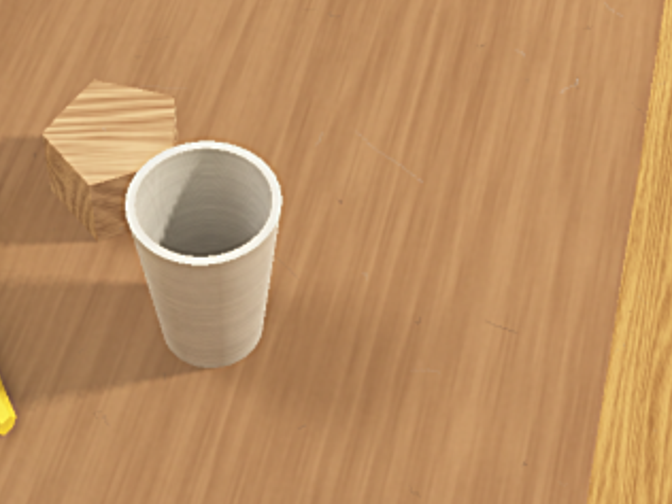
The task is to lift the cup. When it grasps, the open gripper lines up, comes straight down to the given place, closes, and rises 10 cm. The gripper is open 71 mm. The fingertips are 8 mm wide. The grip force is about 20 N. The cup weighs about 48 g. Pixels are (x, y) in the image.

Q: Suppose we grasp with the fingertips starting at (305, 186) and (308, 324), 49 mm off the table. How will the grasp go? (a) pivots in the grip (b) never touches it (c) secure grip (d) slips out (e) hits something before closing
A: b
